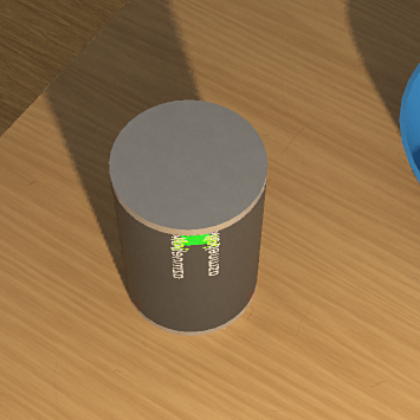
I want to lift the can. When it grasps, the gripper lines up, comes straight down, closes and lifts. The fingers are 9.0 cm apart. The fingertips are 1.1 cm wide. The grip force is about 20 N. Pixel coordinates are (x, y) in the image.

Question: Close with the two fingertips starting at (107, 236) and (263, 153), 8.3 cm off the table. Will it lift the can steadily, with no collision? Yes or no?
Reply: Yes
